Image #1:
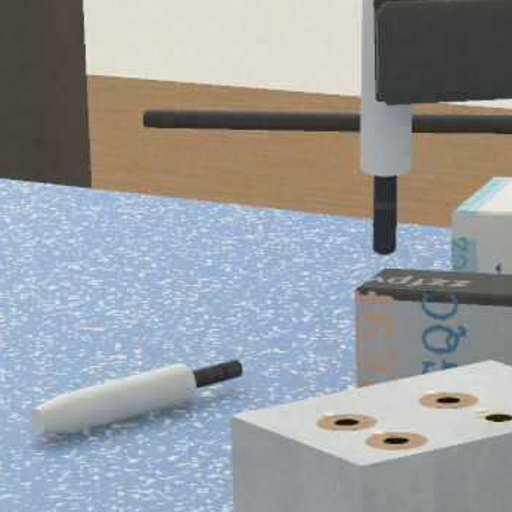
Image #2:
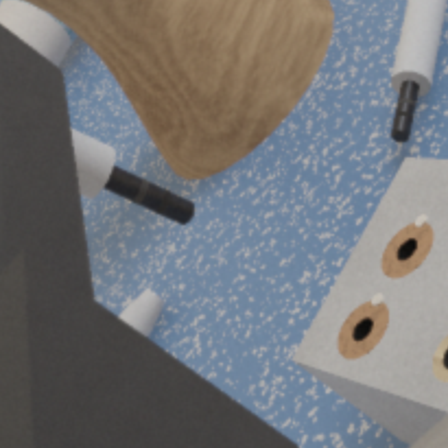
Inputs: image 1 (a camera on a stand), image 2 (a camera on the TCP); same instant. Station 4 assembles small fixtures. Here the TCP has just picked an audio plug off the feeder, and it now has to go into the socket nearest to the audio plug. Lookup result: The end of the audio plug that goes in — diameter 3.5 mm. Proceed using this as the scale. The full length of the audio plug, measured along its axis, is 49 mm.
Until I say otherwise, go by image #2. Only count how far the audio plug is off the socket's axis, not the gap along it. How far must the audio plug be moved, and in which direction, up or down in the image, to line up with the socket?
1.8 mm up
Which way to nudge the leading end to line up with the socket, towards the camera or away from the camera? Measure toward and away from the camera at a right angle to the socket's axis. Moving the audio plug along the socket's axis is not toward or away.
towards
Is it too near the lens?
No
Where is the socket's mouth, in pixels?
(363, 329)
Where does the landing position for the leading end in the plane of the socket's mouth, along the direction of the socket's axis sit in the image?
(348, 334)
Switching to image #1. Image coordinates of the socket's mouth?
(396, 441)
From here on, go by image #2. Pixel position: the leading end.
(190, 215)
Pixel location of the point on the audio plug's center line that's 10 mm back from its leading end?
(126, 185)
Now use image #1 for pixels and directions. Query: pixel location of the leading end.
(384, 252)
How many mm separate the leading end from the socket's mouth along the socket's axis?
30.5 mm
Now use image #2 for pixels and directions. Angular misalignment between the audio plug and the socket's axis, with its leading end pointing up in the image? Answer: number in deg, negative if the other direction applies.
11.2
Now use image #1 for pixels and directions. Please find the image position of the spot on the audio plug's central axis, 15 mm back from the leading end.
(385, 160)
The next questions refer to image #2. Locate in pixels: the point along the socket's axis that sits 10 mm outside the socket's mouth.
(312, 291)
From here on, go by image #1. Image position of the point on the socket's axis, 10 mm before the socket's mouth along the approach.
(395, 378)
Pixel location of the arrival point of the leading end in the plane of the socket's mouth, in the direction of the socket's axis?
(388, 445)
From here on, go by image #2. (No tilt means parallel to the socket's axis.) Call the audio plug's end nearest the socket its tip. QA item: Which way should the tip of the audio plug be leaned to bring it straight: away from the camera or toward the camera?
The tip should be leaned 2.7° away from the camera.
